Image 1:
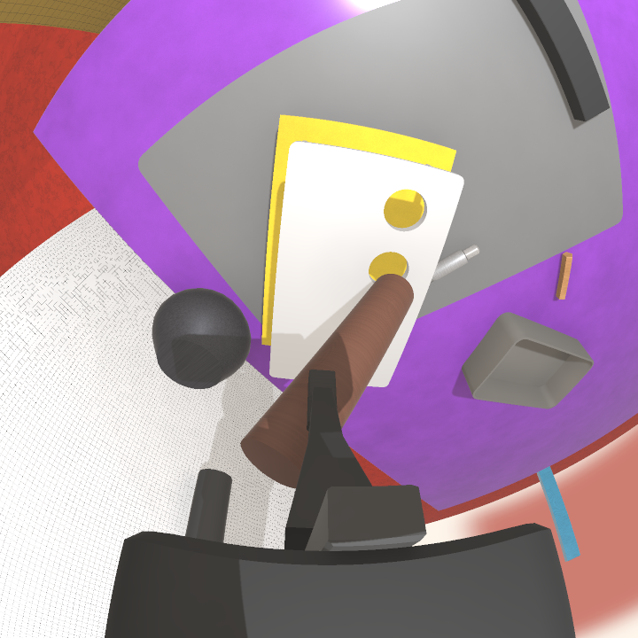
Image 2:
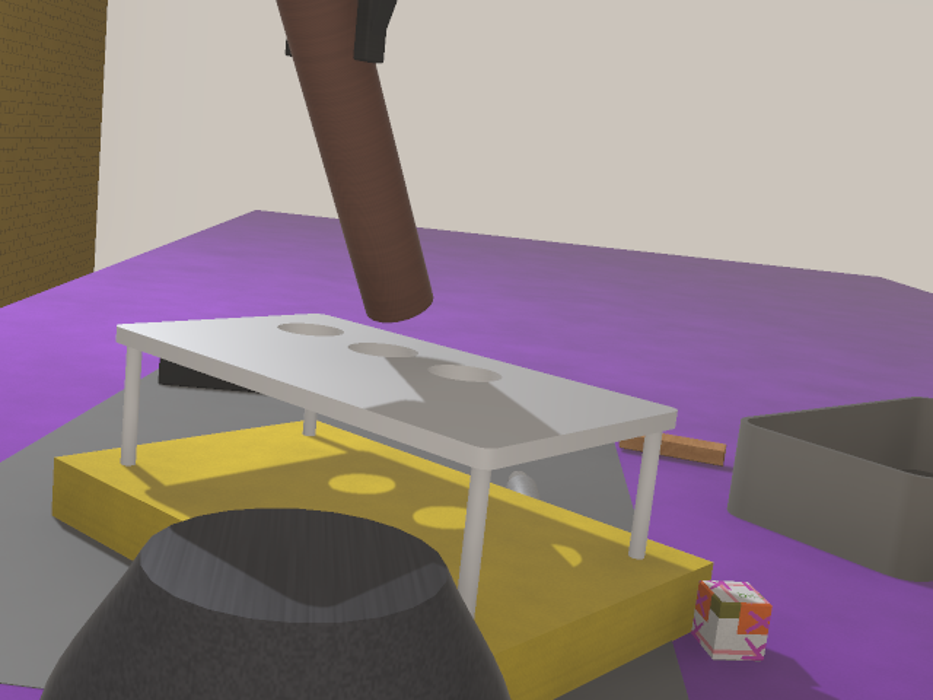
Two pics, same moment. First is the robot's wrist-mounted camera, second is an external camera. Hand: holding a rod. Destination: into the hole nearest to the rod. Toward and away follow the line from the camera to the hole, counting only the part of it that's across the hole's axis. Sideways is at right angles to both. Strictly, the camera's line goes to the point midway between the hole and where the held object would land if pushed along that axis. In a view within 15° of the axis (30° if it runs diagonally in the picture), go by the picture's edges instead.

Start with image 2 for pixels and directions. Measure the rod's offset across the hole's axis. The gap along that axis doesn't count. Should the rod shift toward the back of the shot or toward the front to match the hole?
Toward the back
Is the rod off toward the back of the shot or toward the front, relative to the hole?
Toward the front
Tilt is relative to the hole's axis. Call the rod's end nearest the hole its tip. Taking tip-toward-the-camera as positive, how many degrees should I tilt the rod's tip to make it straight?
23 degrees
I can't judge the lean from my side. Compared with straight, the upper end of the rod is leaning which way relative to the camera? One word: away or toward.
toward
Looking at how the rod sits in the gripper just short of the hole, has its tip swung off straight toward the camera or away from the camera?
Its tip has swung 23° away from the camera.
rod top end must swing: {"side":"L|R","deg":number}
{"side":"R","deg":18}
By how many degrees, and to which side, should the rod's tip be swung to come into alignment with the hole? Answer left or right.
18 degrees, left
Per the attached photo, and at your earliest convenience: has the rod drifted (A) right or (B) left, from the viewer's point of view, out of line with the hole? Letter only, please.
A
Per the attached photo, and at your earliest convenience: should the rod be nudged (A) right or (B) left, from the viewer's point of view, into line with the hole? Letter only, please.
B
